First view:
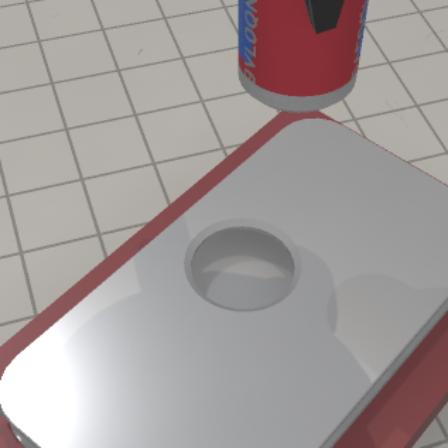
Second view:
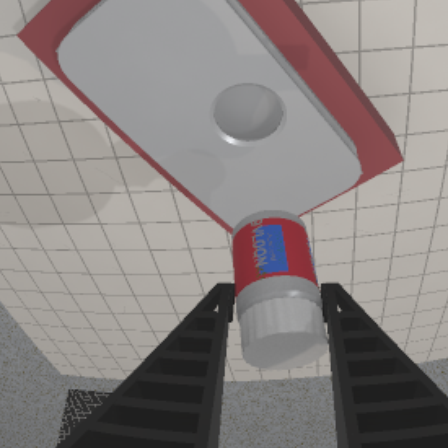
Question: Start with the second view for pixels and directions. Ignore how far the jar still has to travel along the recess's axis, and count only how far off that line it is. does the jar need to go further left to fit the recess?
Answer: yes

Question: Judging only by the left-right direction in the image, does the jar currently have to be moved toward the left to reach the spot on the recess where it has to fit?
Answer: Yes

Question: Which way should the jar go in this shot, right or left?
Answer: It should go left.

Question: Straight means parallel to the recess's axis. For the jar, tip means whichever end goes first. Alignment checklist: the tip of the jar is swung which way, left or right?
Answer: left

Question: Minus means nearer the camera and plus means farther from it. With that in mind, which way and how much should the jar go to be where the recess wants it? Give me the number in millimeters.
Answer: -13 mm
